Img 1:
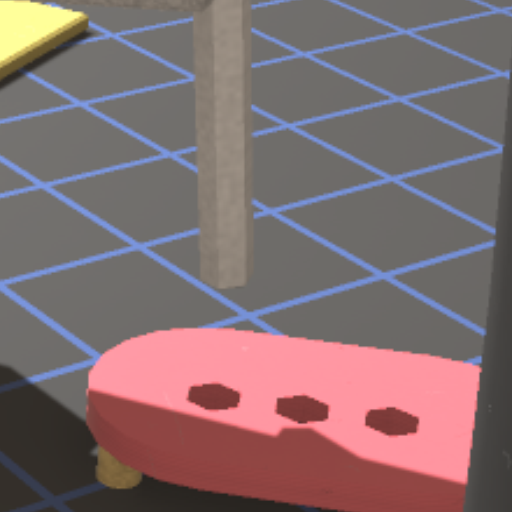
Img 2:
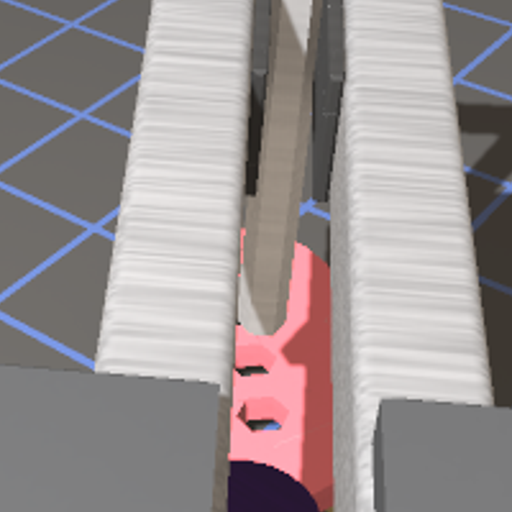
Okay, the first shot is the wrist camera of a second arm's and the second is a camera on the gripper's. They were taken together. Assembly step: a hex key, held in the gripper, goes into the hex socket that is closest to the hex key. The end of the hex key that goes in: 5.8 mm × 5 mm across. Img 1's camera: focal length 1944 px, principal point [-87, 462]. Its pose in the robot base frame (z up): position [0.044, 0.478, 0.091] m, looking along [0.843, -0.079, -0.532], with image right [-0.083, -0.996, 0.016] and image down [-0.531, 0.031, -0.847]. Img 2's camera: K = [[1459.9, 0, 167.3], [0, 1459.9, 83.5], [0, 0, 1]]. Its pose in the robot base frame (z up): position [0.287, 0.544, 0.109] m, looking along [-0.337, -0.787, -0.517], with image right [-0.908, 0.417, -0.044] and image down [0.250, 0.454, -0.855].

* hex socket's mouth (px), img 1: [213, 396]
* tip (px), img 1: [227, 278]
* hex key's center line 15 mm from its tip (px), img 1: [224, 151]
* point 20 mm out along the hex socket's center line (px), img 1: [232, 233]
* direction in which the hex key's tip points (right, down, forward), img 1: [0.11, 0.82, 0.56]
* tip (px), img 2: [260, 321]
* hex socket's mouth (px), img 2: [263, 413]
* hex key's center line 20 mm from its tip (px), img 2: [274, 191]
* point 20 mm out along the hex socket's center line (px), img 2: [261, 284]
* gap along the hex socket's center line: 15 mm
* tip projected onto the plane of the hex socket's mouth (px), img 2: [262, 414]
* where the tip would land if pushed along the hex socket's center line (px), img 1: [213, 396]
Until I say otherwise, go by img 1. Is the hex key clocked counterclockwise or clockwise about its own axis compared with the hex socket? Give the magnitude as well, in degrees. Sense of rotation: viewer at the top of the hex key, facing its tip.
clockwise, 10 degrees
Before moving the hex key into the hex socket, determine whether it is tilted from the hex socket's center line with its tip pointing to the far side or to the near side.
far side
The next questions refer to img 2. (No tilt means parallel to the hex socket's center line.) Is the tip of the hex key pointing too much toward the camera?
No
